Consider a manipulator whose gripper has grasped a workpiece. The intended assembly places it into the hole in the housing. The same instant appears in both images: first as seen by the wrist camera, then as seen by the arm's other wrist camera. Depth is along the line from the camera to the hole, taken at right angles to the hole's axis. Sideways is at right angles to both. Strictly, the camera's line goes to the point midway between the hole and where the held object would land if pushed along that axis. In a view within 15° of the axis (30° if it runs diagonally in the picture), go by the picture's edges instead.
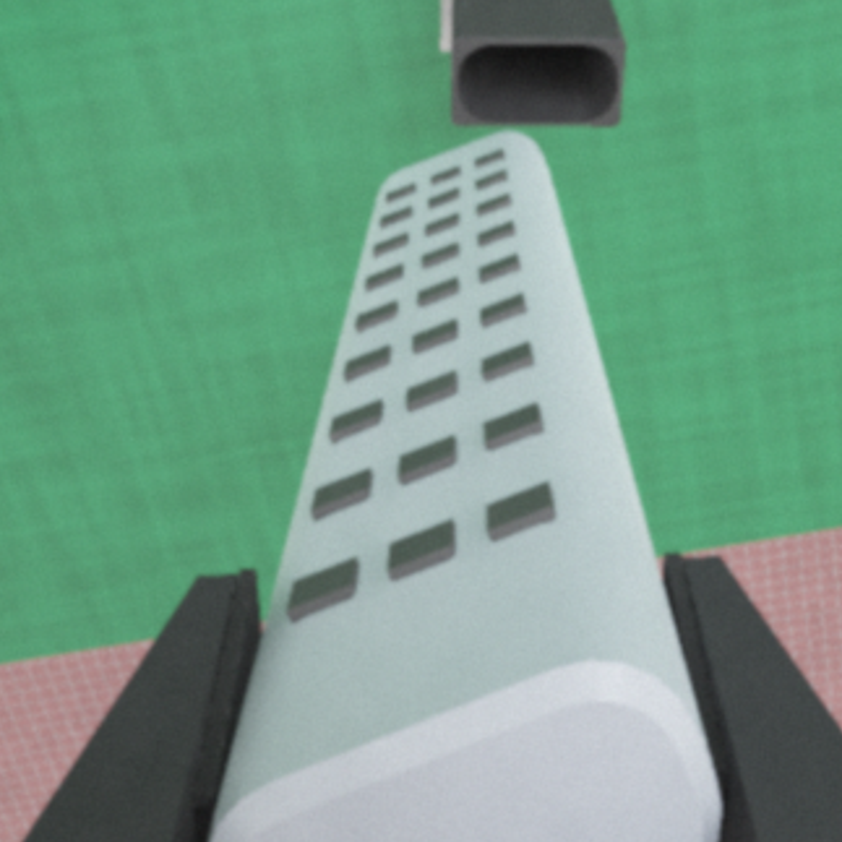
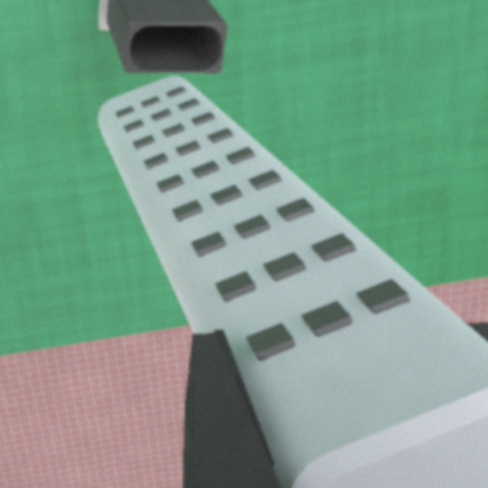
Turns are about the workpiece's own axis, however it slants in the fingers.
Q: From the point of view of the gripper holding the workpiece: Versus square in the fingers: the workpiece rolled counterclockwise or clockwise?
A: Counterclockwise
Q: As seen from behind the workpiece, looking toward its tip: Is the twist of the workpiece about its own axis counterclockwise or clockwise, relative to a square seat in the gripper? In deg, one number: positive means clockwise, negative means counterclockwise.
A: -20.3
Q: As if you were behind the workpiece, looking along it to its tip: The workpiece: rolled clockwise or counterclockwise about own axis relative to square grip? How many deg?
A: 20.3° counterclockwise
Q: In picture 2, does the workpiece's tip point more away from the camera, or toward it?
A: Away
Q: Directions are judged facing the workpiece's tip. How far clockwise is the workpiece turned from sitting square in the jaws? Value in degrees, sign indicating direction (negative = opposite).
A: 20.3
